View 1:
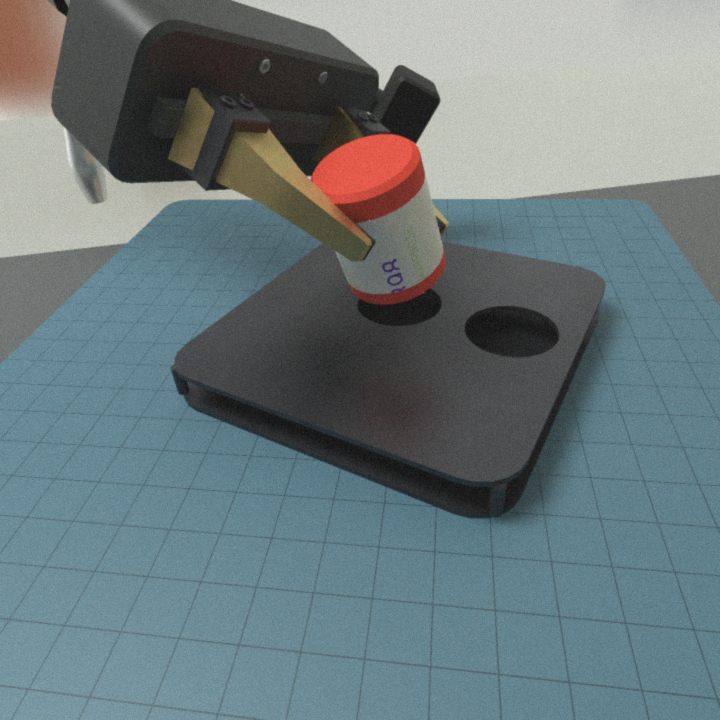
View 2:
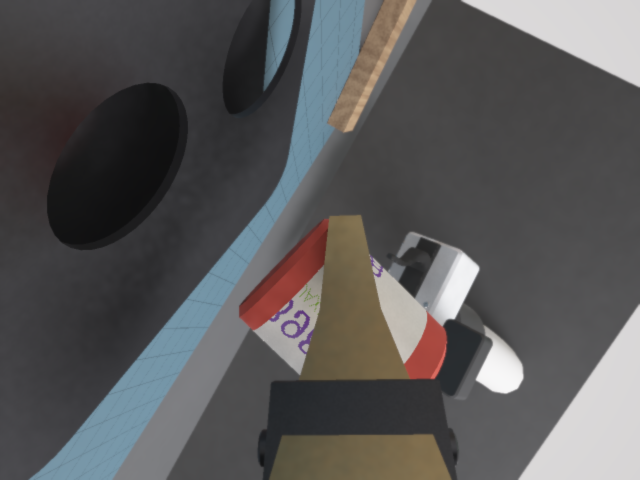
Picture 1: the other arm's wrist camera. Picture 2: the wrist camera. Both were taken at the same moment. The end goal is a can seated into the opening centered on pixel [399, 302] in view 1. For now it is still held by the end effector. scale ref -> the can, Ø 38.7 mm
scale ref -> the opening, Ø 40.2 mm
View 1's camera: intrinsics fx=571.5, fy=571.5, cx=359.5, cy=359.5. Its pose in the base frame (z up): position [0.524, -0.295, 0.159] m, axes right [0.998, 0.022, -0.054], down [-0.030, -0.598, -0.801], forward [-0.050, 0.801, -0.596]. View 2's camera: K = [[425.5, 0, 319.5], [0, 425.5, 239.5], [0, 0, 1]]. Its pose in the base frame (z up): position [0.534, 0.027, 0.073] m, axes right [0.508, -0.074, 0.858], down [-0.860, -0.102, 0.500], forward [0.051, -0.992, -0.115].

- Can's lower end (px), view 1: (397, 273)
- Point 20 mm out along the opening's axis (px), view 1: (398, 264)
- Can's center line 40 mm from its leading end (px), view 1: (369, 185)
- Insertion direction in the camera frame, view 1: [0.05, 0.80, 0.60]
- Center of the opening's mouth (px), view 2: (128, 171)
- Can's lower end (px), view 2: (281, 262)
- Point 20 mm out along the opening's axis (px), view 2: (204, 216)
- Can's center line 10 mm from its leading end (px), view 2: (306, 286)
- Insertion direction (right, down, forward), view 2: [-0.86, -0.50, 0.12]
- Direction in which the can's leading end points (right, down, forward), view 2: [-0.71, -0.70, -0.07]
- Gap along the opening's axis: 33.8 mm
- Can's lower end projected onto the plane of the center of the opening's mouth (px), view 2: (185, 204)
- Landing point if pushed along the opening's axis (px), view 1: (398, 343)

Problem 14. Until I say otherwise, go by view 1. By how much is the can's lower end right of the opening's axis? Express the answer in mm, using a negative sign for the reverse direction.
-0.5

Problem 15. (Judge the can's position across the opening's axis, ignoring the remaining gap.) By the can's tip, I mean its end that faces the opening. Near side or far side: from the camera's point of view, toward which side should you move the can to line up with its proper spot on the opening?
Far side

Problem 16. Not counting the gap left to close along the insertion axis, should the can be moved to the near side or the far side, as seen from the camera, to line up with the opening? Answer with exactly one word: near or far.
far

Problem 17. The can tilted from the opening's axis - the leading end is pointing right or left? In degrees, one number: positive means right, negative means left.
13

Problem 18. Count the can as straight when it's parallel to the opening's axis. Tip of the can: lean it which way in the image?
Left

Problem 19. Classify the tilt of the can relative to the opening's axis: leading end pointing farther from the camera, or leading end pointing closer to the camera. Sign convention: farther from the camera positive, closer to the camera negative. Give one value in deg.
12

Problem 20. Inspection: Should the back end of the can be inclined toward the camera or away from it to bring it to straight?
The back end should be inclined 12° away from the camera.
